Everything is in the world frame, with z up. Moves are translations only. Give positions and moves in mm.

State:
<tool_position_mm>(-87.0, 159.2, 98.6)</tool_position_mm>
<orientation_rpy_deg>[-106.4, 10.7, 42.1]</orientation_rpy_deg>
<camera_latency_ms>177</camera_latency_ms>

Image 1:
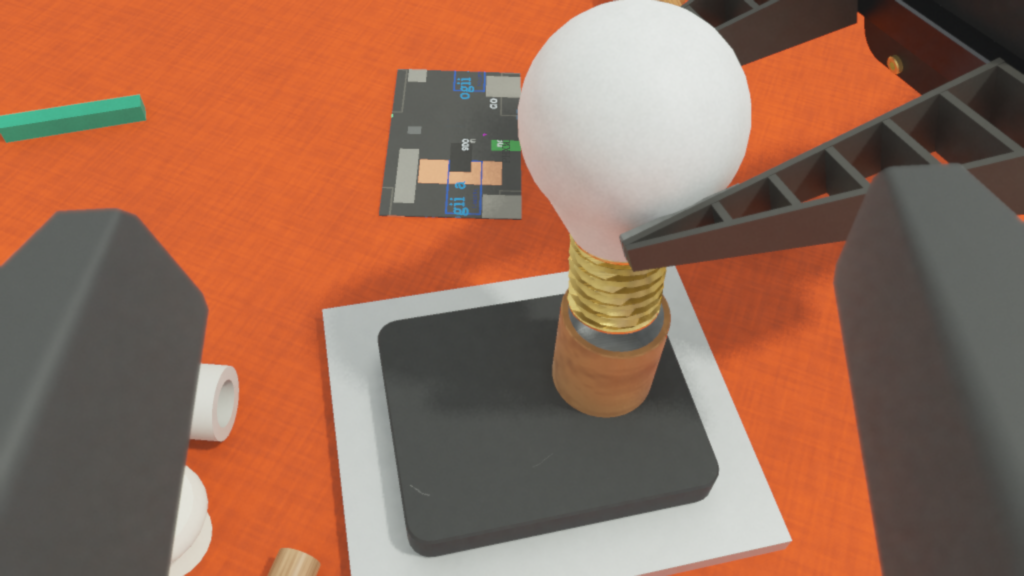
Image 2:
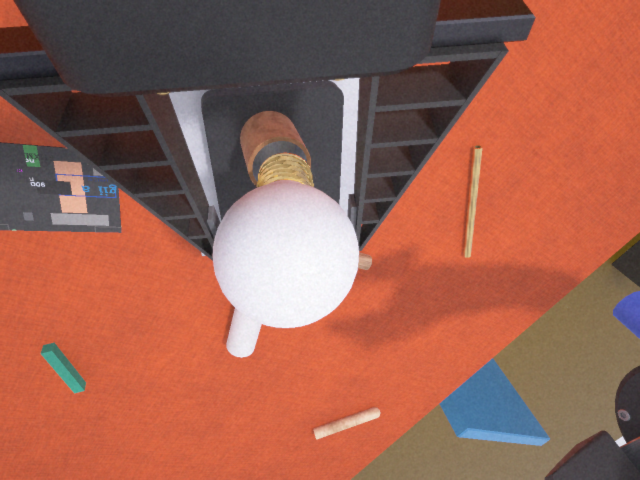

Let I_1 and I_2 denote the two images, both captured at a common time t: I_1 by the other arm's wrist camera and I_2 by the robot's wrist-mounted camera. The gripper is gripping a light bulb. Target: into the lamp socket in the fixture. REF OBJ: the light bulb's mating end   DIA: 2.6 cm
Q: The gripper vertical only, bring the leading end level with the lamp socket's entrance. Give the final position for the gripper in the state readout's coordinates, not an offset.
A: (-87.0, 159.2, 92.7)
